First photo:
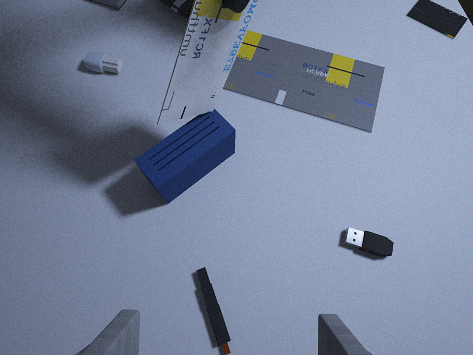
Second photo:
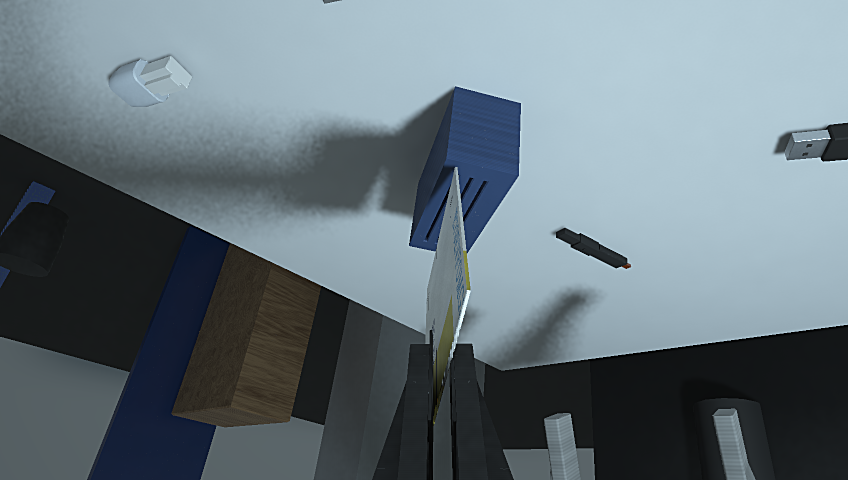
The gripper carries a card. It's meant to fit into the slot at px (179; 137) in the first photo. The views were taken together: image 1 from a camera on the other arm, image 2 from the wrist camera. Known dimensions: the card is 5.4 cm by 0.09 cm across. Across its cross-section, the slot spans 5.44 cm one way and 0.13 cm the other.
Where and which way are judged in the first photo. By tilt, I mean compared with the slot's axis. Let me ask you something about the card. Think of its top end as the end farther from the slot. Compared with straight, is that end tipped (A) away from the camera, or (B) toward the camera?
A
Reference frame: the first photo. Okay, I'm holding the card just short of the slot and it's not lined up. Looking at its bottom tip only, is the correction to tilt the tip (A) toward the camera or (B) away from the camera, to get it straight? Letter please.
B
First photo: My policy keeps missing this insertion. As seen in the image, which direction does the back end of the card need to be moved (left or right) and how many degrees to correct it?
Left, 29 degrees
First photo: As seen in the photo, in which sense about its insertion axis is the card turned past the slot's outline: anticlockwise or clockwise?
anticlockwise
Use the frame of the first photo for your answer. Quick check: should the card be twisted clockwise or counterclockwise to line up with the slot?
clockwise
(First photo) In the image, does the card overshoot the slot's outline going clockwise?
No.
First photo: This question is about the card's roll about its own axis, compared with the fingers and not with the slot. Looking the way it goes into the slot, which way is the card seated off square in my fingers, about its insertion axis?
Clockwise
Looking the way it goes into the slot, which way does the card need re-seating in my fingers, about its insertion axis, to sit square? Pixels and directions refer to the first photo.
Counterclockwise
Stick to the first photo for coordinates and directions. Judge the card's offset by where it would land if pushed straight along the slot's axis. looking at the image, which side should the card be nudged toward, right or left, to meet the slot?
left
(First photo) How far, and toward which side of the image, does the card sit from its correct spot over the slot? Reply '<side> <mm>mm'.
right 9.1mm
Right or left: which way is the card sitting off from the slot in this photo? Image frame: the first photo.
right
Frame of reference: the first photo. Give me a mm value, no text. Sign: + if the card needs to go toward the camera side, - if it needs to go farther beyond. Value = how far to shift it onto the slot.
4.5
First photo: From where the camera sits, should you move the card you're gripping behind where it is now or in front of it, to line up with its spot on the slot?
In front
